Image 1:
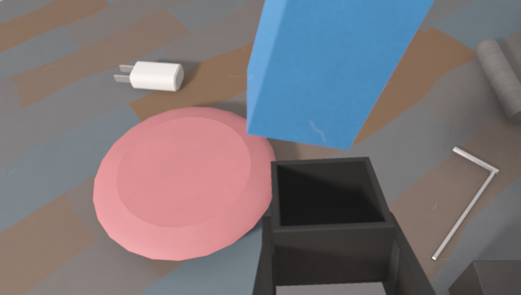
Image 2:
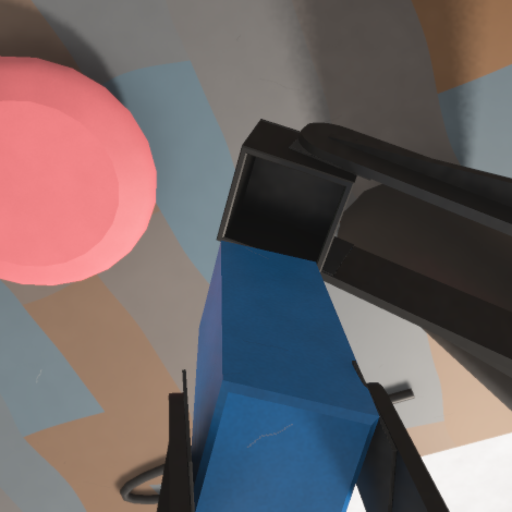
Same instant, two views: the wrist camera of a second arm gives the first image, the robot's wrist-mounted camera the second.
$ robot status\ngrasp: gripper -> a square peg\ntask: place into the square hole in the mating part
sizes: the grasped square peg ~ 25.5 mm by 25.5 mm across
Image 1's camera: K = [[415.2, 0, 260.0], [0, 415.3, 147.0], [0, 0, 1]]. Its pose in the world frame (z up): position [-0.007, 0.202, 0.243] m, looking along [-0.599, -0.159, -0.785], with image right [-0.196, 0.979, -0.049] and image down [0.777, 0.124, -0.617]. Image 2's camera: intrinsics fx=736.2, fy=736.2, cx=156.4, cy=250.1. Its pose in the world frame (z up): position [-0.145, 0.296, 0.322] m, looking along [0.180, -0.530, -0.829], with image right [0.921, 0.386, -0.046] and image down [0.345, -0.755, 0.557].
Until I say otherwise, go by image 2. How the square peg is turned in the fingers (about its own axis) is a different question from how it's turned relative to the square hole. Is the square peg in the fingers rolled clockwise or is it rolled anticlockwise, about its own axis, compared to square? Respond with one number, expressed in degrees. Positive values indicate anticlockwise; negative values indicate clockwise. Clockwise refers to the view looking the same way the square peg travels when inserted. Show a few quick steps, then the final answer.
Across its leading end, its midline runs from (214, 284) to (297, 303)
Square in the fingers, that would run from (213, 295) to (299, 292)
So it's rolled about 16° clockwise
=> -16
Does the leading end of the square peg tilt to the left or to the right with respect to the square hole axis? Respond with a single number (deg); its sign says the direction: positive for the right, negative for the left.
-11
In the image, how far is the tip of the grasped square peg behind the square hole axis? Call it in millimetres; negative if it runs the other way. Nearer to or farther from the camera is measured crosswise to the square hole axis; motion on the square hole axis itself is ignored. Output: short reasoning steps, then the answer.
Image 2: leading end at (256, 293), square hole at (281, 213)
Image 1: leading end at (293, 110), square hole at (326, 189)
Let g be the gap along the axis, d the offset away from image 2's camera, and s the offset to the right in image 2
s ≈ 3.4 mm
In image 2 it looks 22.3 mm out along the axis: 0.48 g + 0.87 d - 0.01 s = 22.3
In image 1 it looks 20.1 mm out along the axis: 0.77 g - 0.03 d - 0.63 s = 20.1
Solving: g = 29.3 mm, d = 9.5 mm
=> +9.5
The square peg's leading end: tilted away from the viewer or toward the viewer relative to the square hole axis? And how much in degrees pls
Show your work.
Leading end at (256, 293)
50 mm back along its center line: (267, 378)
If it were straight, that would be at (199, 416)
The difference has a component of 53.6 px toward the viewer
At about 3.5 px/mm, that's 53.6 / 3.5 = 15.3 mm
Its tail end leans asin(15.3 / 50) = 18° that way, so its leading end points away from the viewer
=> Away, 18 deg
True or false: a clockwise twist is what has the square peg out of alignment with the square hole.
False
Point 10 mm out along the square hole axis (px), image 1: (327, 162)
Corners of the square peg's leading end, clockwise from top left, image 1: (250, 76), (329, 90), (341, 149), (250, 134)
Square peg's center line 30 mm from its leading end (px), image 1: (334, 6)
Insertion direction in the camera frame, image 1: [0.06, 0.83, 0.55]
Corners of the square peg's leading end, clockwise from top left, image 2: (224, 244), (309, 263), (286, 341), (204, 322)
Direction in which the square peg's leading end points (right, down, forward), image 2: [0.08, -0.29, 0.95]
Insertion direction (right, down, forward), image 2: [0.35, -0.48, 0.80]
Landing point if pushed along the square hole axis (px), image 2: (279, 243)
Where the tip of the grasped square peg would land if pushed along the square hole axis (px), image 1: (294, 195)
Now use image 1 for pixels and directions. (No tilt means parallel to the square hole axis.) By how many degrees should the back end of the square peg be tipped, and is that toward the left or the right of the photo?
18°, toward the left.
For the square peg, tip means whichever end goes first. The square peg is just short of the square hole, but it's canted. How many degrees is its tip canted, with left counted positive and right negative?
+18°
